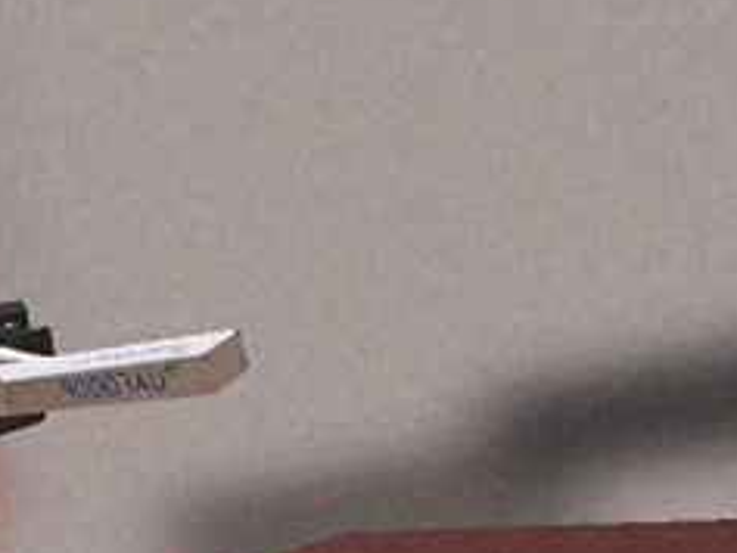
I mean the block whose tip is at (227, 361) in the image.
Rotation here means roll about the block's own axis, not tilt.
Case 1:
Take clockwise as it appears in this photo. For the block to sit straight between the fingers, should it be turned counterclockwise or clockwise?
Clockwise
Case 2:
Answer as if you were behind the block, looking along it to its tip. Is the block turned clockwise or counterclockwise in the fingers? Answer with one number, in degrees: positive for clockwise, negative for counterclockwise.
11
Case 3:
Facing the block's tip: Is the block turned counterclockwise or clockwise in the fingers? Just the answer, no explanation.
Counterclockwise
